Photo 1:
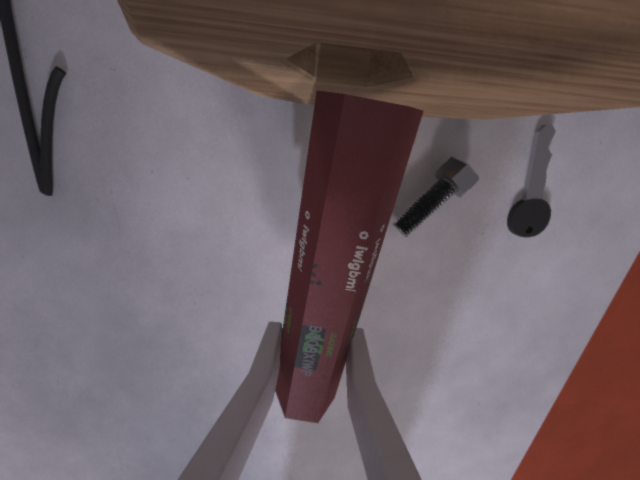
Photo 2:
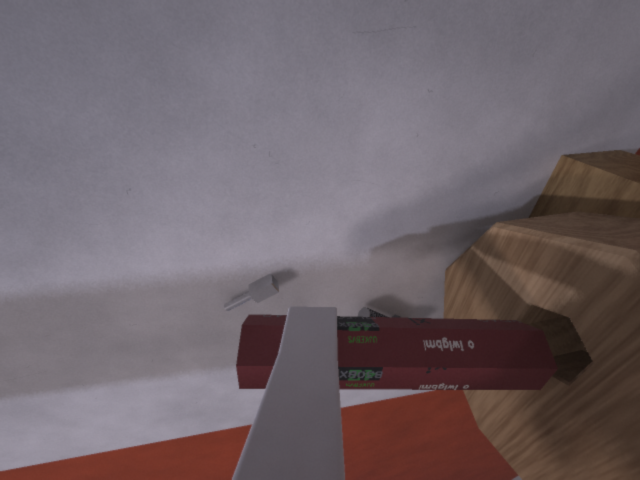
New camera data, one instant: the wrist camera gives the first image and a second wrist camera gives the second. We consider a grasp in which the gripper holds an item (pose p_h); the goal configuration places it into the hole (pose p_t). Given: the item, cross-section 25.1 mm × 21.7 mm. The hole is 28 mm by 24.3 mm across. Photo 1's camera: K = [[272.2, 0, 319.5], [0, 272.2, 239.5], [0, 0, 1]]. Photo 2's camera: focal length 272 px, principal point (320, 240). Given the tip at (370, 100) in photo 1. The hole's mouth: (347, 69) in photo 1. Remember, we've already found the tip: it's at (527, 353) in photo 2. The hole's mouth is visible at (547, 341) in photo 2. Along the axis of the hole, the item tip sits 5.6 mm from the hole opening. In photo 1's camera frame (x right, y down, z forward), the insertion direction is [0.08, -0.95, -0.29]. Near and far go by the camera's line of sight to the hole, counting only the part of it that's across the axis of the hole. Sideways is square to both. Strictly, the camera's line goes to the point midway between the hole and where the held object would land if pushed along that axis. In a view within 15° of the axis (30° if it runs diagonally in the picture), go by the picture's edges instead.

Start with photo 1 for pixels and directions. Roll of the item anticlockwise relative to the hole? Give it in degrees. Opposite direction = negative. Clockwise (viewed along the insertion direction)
5.3
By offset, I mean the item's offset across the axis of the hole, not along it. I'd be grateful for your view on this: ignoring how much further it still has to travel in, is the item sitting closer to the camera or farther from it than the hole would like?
farther
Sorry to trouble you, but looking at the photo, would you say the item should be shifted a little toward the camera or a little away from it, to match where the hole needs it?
toward
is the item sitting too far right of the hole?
yes
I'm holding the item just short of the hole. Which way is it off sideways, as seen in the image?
Right.
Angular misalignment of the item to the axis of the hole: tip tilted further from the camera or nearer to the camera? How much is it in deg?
9.5 degrees nearer
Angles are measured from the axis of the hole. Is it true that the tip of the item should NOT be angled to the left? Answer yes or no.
no
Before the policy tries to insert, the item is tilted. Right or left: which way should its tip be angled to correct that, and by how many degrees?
Left, 6.0 degrees
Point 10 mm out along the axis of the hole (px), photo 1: (343, 118)
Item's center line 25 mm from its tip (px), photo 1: (347, 203)
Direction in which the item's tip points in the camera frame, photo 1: [0.17, -0.88, -0.45]
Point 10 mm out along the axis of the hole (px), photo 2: (524, 346)
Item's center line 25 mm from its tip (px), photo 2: (465, 352)
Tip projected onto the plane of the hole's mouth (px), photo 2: (539, 350)
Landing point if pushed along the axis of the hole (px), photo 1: (373, 72)
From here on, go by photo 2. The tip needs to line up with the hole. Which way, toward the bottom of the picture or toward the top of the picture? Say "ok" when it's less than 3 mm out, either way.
ok
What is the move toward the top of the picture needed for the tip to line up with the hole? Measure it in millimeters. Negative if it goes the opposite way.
2.2
